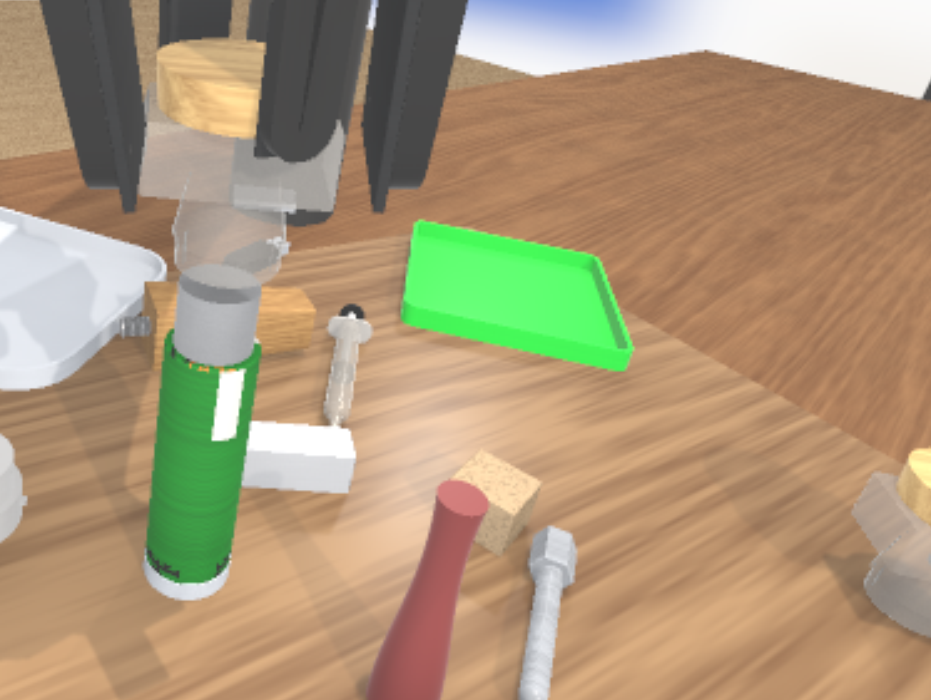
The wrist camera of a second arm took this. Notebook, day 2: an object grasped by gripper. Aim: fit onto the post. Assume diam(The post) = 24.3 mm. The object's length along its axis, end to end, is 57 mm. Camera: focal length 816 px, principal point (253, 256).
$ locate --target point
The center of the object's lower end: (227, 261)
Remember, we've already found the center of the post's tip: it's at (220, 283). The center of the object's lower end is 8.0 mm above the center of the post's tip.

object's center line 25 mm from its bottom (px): (235, 181)
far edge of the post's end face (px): (222, 264)
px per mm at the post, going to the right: 3.4
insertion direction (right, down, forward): [-0.12, 0.89, 0.43]
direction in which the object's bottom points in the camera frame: [-0.10, 0.88, 0.47]
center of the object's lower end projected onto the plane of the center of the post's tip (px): (223, 286)
